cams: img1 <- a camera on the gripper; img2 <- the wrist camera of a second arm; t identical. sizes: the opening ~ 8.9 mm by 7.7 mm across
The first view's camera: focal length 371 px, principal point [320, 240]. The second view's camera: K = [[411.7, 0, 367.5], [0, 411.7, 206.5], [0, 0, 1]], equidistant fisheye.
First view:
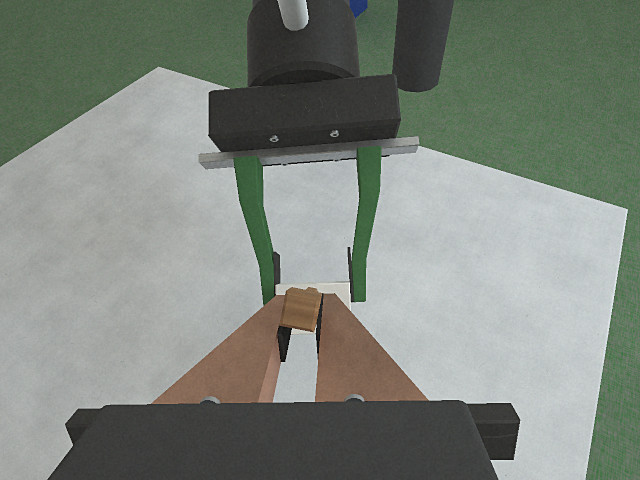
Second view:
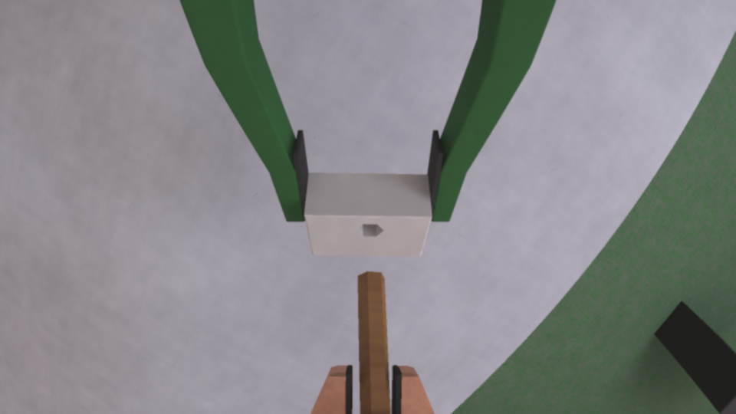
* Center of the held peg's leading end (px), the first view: [311, 295]
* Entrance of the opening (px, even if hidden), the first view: [314, 298]
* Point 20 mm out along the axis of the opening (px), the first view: [310, 303]
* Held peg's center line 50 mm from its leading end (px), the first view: [301, 308]
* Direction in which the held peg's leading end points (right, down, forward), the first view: [0.04, 0.06, 1.00]
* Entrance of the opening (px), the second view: [370, 230]
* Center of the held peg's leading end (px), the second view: [371, 276]
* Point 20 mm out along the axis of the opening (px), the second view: [369, 288]
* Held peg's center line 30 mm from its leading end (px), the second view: [374, 378]
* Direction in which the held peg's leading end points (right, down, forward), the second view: [-0.02, -0.83, 0.56]
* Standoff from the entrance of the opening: 18.0 mm
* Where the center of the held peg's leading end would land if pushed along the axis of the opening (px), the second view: [371, 224]
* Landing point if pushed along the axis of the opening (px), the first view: [314, 291]
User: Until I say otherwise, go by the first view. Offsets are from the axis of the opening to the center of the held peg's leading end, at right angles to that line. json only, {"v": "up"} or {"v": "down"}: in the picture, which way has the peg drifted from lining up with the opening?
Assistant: {"v": "up"}
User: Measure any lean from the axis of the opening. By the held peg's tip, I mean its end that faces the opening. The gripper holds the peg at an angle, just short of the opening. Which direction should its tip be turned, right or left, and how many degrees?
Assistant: Right, 2 degrees
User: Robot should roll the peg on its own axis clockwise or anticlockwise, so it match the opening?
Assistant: anticlockwise
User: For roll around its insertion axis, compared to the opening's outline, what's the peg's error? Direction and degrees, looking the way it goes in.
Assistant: Clockwise 13°
